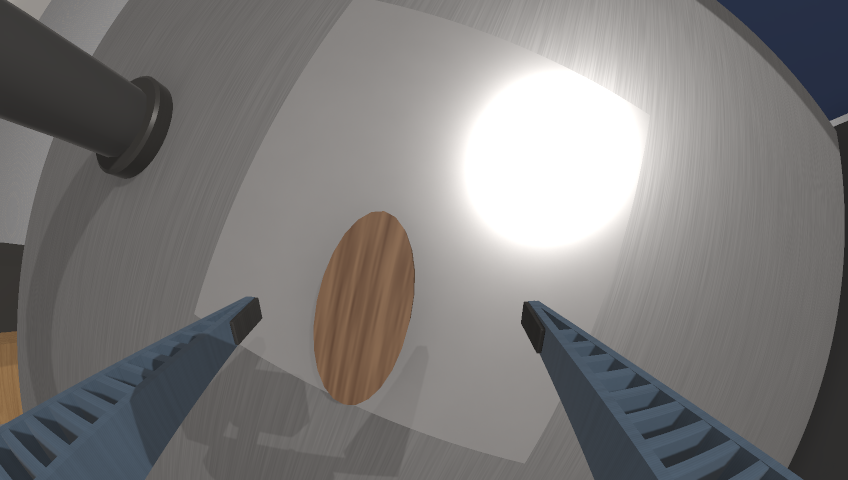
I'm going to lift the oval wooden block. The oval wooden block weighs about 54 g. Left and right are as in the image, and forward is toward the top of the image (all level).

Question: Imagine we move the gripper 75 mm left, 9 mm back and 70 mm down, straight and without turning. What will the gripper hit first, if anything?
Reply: The oval wooden block

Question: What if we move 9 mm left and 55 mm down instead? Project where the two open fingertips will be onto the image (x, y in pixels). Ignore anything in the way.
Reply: (294, 296) and (474, 299)

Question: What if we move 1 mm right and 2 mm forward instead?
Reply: (263, 301) and (525, 305)

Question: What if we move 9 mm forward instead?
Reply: (260, 284) and (522, 287)

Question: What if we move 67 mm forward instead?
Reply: (270, 134) and (515, 129)
